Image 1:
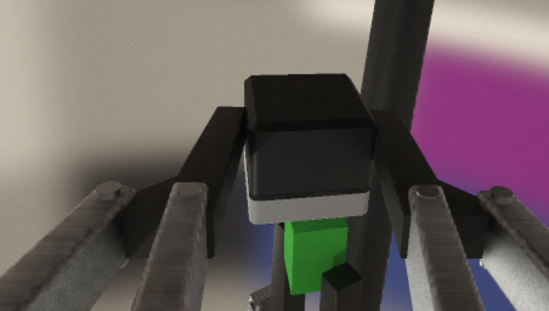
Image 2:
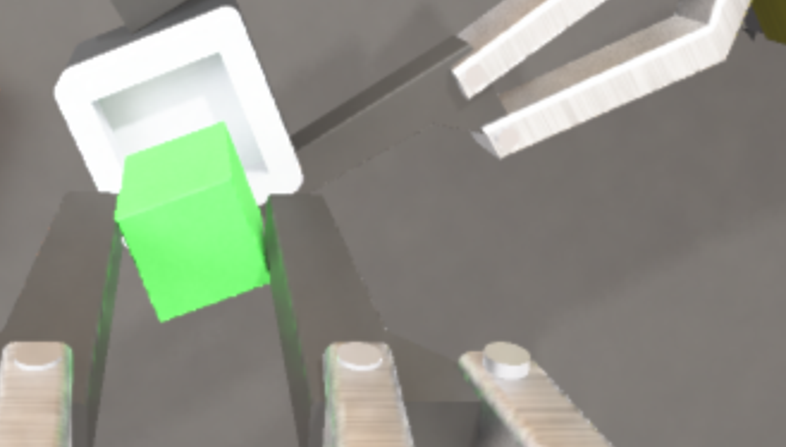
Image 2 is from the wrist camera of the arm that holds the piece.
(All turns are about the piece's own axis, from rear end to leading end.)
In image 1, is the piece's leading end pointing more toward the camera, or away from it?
Toward
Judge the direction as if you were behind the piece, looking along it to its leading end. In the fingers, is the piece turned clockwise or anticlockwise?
Anticlockwise
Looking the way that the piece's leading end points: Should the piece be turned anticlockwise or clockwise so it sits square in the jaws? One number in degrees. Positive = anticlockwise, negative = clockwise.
-22.1
